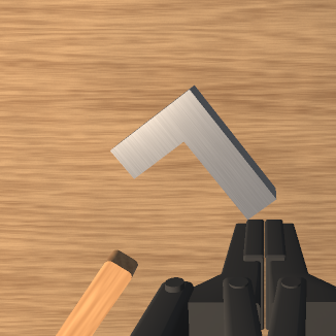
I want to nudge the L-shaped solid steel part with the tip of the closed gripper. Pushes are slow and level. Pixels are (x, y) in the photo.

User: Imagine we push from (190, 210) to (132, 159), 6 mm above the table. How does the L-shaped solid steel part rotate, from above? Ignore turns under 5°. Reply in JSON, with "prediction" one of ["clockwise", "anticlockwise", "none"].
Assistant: {"prediction": "clockwise"}
